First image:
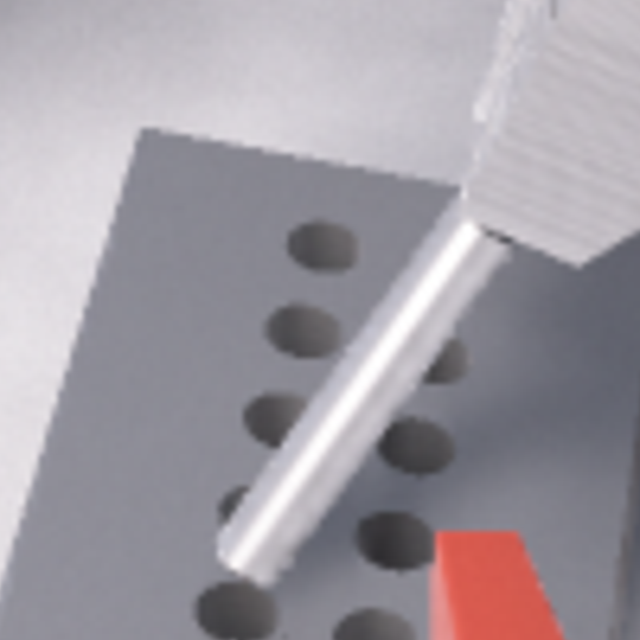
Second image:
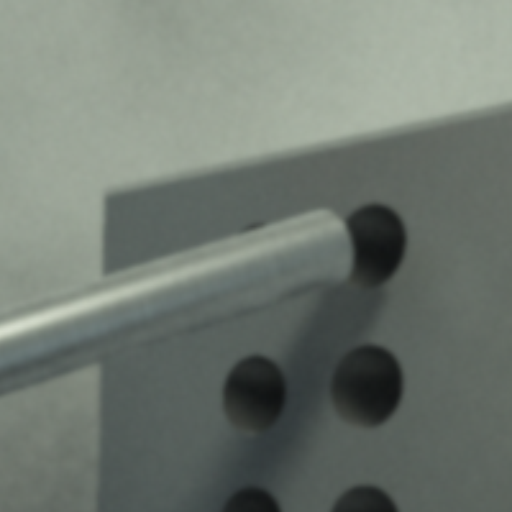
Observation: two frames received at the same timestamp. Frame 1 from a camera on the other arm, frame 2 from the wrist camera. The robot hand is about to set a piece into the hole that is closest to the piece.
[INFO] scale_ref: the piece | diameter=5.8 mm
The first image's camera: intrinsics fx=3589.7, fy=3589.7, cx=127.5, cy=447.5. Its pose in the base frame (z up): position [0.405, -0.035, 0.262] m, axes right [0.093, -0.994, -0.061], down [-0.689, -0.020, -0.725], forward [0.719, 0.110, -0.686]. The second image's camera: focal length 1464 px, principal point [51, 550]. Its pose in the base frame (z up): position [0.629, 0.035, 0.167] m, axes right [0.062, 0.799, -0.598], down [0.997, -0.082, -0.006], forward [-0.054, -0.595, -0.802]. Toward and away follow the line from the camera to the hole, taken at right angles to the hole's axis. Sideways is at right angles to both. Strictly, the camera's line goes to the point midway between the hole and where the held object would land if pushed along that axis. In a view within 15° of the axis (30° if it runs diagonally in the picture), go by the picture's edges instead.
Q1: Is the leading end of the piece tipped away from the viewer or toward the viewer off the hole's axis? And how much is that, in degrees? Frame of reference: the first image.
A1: toward, 21 degrees
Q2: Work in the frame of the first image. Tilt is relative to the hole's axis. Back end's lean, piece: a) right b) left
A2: a
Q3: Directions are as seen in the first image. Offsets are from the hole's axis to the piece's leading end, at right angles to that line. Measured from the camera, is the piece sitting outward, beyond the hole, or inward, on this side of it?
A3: Outward
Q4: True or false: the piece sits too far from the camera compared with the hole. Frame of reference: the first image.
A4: True
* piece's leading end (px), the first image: [243, 565]
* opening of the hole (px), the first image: [236, 612]
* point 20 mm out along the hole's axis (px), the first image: [263, 432]
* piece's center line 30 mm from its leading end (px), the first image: [455, 262]
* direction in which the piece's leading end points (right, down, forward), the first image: [-0.51, 0.76, 0.39]
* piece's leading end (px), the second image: [335, 244]
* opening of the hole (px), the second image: [369, 246]
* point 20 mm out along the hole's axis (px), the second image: [211, 201]
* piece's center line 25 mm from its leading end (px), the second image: [49, 337]
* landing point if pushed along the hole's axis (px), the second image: [370, 254]
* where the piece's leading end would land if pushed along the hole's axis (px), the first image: [237, 606]
